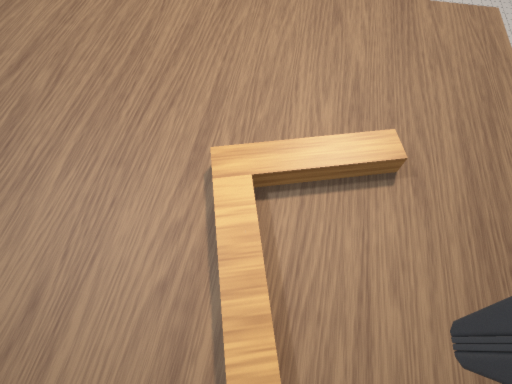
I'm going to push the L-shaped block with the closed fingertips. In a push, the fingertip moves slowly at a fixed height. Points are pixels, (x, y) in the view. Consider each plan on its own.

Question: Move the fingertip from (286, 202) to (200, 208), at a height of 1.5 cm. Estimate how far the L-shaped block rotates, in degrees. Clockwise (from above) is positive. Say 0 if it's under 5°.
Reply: 0

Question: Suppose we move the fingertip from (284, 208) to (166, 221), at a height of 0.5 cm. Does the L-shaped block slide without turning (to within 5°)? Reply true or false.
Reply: true

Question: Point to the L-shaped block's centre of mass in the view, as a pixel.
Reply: (278, 206)
